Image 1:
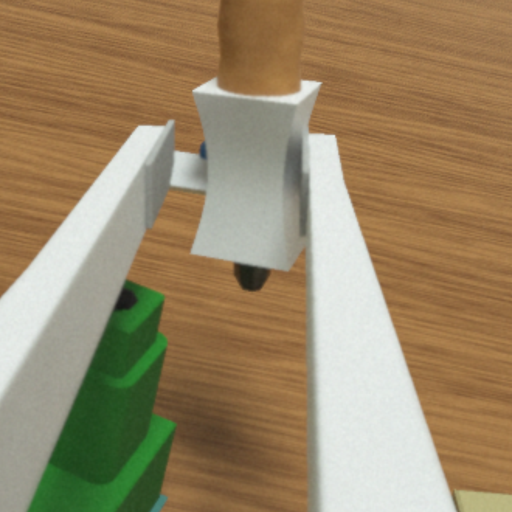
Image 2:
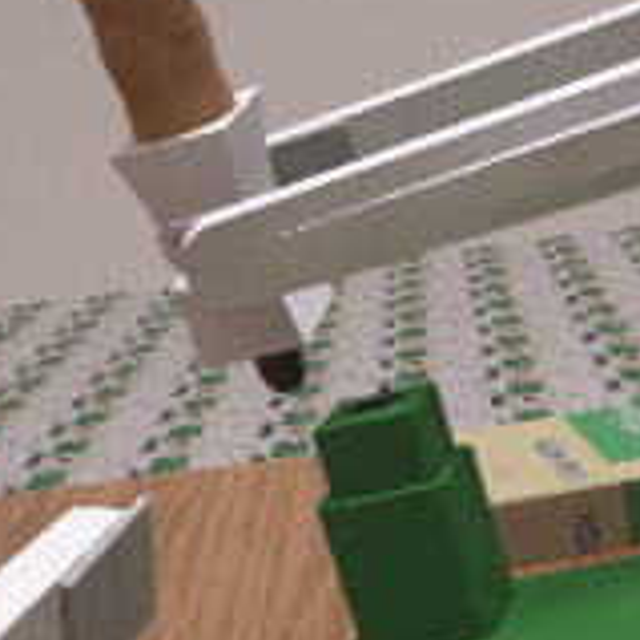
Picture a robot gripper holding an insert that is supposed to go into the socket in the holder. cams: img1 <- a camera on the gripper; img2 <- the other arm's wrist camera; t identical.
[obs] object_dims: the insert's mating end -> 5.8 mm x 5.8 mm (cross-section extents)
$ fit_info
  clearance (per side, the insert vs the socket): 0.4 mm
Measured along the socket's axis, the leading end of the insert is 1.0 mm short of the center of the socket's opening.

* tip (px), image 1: (251, 286)
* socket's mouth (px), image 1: (114, 297)
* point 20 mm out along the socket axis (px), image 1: (136, 183)
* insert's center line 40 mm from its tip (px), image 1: (260, 54)
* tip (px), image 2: (290, 386)
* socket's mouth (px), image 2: (374, 403)
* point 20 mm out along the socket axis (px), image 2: (322, 233)
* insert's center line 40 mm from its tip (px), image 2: (169, 79)
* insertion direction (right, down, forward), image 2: [0.26, 0.92, 0.30]
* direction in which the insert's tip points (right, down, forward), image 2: [0.28, 0.84, 0.47]
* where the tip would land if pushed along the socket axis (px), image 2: (292, 394)
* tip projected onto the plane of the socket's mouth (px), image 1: (250, 291)
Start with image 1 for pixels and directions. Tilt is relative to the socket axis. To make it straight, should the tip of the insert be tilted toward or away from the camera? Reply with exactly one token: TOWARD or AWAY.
AWAY
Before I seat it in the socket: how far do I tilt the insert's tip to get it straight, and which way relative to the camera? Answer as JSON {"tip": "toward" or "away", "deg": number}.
{"tip": "away", "deg": 3}
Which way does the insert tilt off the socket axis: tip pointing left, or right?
right
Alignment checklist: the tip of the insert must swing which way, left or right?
left
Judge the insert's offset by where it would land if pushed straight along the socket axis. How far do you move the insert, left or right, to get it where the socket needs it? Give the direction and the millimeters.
21 mm left
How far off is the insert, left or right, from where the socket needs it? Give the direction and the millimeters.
21 mm right
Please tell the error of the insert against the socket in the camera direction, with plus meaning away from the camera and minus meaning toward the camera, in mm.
+10 mm
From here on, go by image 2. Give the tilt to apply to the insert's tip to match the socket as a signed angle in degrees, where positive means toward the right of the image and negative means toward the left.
-3°
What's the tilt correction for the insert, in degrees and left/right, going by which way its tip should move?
3° left
